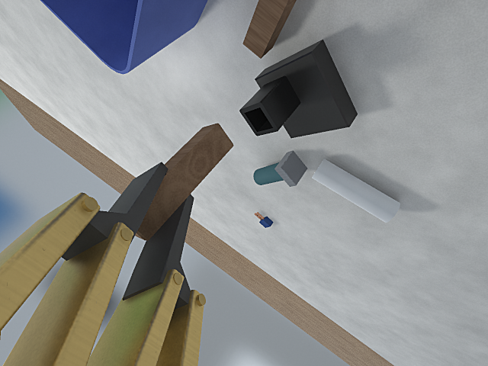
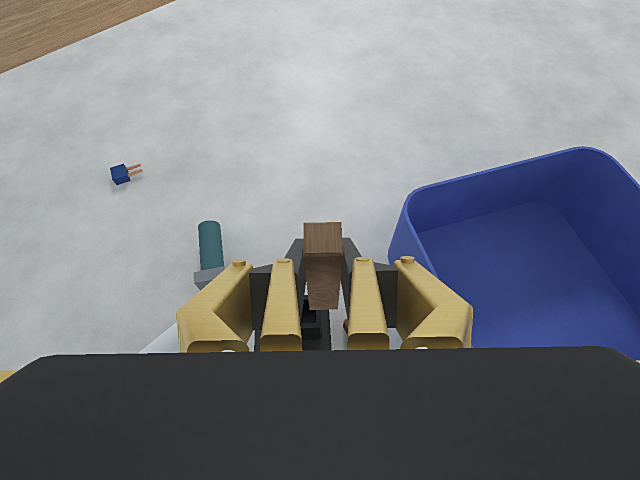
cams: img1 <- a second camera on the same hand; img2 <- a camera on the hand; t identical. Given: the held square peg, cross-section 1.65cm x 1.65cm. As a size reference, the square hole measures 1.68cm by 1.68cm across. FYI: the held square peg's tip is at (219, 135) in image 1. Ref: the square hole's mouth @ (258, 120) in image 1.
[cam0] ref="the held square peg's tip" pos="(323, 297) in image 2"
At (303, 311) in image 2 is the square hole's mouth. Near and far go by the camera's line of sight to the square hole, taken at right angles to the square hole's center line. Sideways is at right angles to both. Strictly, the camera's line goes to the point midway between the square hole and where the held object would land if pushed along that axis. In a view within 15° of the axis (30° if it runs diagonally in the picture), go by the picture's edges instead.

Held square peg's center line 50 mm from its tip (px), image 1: (161, 194)
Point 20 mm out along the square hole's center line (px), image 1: (242, 138)
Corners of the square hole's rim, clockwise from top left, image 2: (291, 300), (315, 298), (316, 322), (291, 324)
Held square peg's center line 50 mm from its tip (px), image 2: (323, 261)
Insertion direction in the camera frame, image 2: [0.01, 0.48, 0.88]
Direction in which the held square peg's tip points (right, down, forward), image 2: [0.01, 0.48, 0.88]
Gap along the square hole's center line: 34.6 mm
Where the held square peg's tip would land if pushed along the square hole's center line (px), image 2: (323, 314)
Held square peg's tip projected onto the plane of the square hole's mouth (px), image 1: (250, 102)
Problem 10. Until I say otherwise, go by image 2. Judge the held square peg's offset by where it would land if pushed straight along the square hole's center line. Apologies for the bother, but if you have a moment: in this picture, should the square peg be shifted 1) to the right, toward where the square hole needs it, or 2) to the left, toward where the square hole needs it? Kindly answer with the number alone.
2
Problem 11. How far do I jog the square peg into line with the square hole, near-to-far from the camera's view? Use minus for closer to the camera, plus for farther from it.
+3.5 mm
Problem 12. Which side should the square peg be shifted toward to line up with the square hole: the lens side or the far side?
the far side
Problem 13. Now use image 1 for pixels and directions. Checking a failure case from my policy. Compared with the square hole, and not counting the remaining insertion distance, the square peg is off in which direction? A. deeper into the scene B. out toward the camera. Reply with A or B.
B
